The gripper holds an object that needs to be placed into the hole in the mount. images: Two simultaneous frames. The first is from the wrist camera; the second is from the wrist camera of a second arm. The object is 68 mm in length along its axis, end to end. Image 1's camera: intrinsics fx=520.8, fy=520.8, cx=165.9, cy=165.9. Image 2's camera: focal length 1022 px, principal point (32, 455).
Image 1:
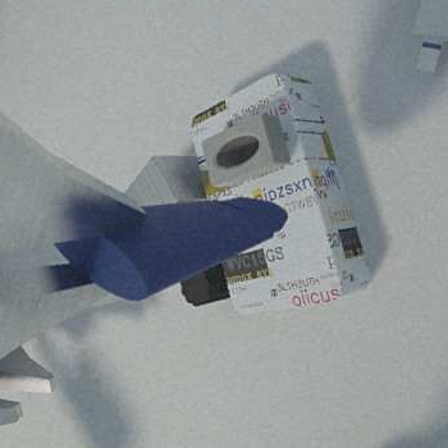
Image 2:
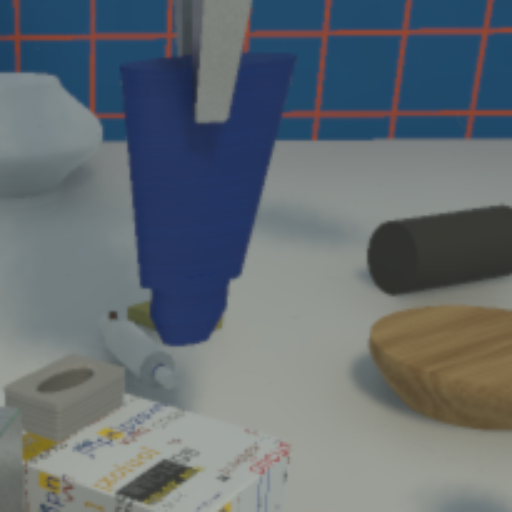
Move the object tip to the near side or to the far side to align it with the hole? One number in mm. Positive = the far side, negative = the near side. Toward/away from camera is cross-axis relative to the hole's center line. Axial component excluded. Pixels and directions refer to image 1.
23.2
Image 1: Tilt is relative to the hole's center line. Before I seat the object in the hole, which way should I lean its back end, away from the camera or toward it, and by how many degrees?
Toward the camera, by 2 degrees.
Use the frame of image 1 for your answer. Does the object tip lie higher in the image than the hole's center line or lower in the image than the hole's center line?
Lower
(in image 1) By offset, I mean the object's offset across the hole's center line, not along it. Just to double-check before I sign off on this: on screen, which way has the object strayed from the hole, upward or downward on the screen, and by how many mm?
Downward, 20.4 mm
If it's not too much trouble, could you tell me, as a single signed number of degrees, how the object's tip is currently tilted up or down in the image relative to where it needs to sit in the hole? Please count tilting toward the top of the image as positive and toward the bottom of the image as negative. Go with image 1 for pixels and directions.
+5°
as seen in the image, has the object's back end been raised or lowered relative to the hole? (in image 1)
it's been lowered.
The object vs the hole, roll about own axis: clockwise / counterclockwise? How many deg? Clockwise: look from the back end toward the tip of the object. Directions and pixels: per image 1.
Clockwise, 33 degrees
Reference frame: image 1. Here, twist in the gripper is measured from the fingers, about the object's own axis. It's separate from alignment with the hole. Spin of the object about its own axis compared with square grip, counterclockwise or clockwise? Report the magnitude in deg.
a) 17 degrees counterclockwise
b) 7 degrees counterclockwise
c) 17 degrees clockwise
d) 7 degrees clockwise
a
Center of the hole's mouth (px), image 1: (235, 151)
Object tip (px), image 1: (271, 211)
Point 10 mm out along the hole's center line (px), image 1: (216, 151)
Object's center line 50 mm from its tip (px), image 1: (148, 239)
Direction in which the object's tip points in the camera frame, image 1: [0.75, -0.09, 0.65]
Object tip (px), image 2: (185, 340)
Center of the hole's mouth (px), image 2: (65, 377)
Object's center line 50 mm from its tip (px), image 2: (203, 141)
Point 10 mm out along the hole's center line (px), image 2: (65, 341)
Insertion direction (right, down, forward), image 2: [0.02, 0.89, 0.45]
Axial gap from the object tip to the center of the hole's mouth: 11.0 mm
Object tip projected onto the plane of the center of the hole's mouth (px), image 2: (183, 380)
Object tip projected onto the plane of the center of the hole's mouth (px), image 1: (291, 209)
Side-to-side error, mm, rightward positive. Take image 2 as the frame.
30.9 mm
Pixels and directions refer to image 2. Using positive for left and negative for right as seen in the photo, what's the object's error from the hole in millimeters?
-30.9 mm
